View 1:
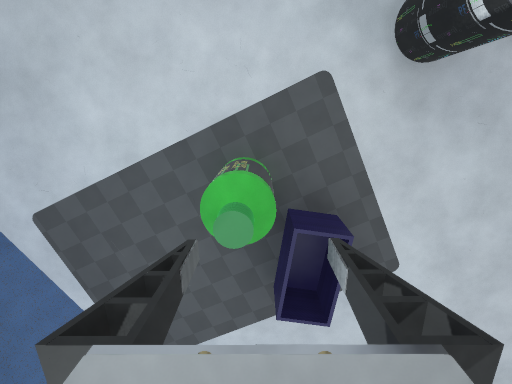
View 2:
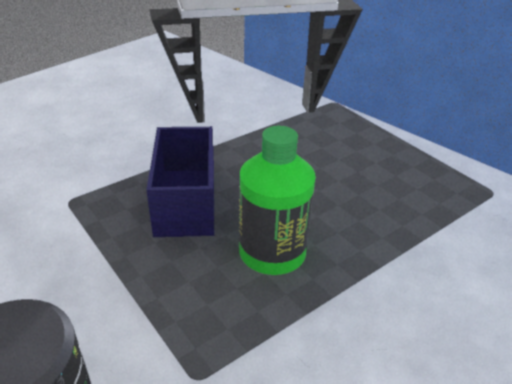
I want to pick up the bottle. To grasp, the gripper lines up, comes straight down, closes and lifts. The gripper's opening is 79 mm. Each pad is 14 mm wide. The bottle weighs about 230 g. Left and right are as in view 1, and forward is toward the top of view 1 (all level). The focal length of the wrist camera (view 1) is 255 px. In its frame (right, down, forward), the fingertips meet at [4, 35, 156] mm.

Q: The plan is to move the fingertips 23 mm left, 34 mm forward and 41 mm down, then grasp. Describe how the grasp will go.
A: The fingers miss it, and close on air.

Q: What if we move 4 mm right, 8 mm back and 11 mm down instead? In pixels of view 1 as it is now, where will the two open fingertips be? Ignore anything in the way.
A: [209, 252] and [329, 251]

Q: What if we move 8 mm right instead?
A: [211, 249] and [341, 248]
